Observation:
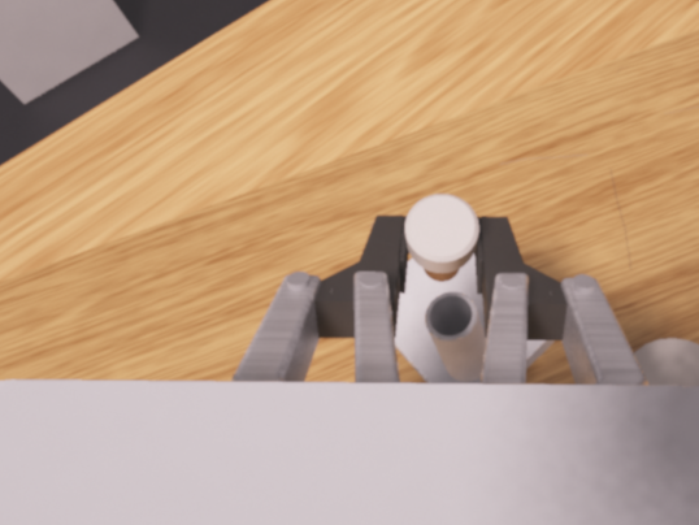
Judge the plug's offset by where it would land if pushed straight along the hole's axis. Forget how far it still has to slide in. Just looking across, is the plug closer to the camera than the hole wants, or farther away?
farther away
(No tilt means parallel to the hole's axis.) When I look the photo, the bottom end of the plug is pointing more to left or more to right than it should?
left
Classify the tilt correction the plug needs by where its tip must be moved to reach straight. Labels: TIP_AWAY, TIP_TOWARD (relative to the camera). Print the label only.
TIP_TOWARD
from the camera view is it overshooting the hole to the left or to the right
to the right
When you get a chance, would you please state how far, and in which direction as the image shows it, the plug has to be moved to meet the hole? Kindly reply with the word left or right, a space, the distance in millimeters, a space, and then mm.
left 2.7 mm
